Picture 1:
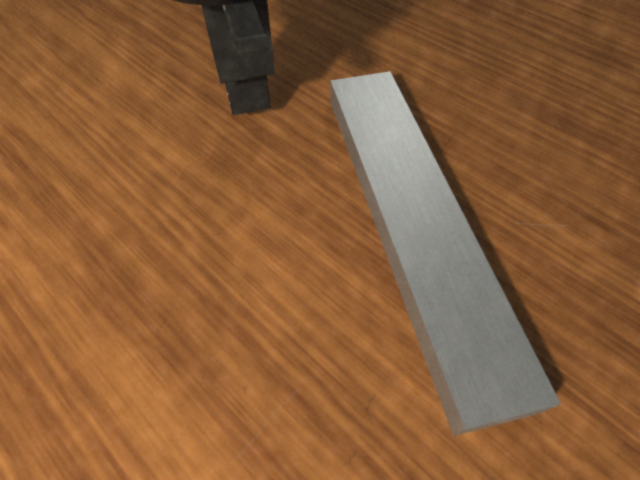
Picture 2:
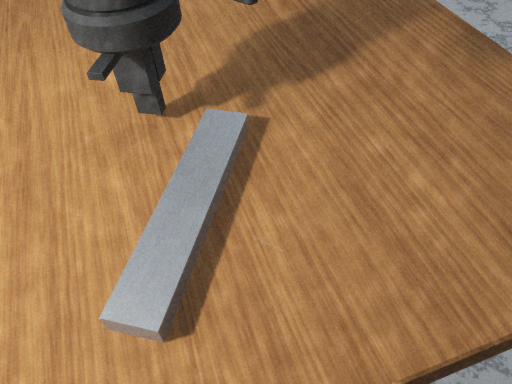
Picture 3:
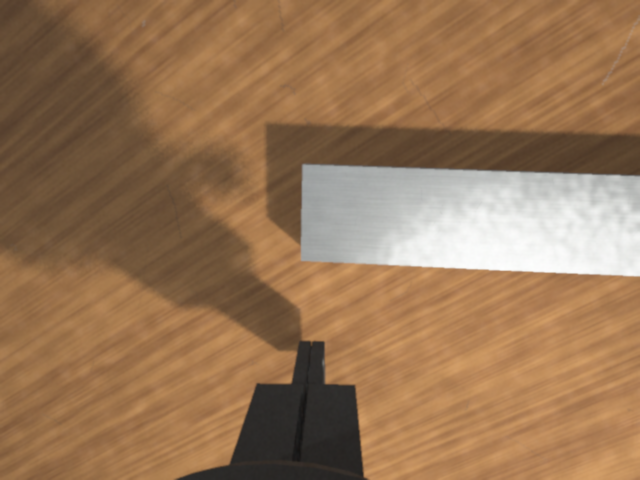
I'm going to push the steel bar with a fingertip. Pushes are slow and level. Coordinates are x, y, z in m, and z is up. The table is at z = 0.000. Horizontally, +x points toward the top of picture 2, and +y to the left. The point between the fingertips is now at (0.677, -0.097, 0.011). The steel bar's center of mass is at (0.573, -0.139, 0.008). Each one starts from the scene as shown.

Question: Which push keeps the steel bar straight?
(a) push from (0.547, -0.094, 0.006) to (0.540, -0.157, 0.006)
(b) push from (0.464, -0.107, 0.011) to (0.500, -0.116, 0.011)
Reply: (b)
